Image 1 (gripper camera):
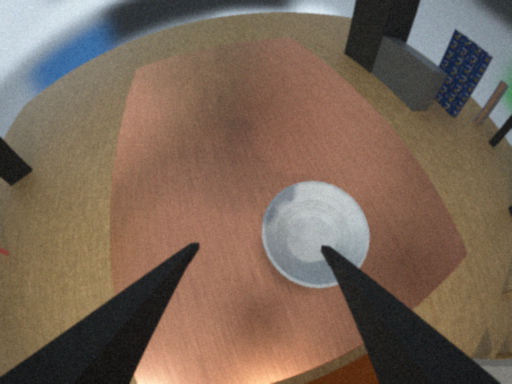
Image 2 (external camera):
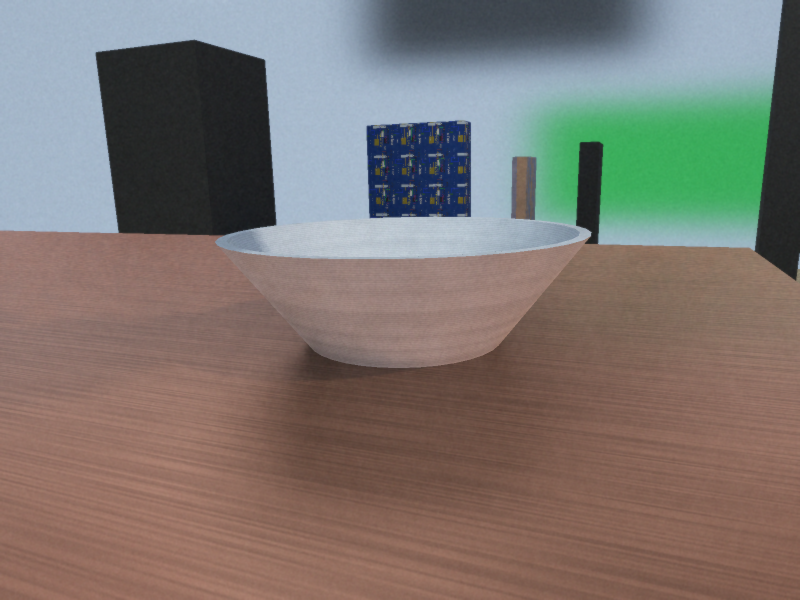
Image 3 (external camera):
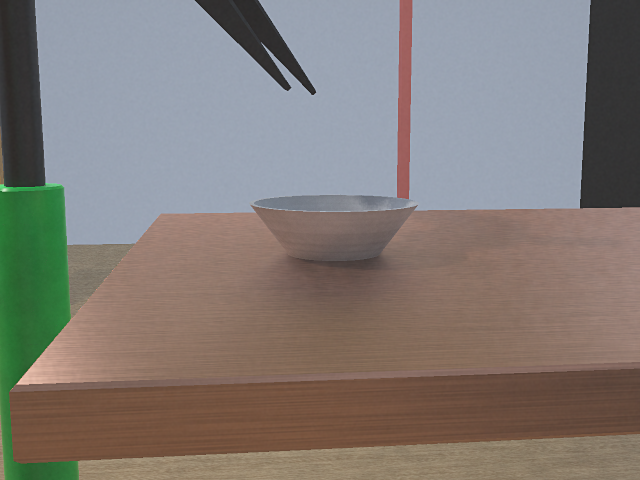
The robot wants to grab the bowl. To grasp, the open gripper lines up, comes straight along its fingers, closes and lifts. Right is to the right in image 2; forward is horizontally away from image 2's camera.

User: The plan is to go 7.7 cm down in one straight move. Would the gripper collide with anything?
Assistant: No.
